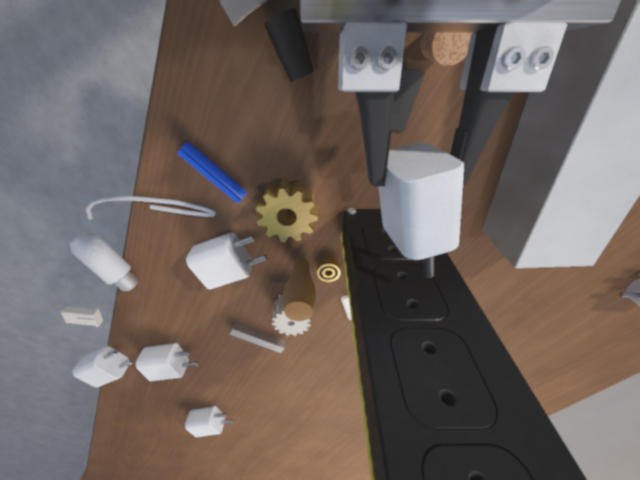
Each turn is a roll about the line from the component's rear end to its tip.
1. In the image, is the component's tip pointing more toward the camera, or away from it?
away
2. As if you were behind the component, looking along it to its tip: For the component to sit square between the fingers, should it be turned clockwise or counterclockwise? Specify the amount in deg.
clockwise, 9 degrees
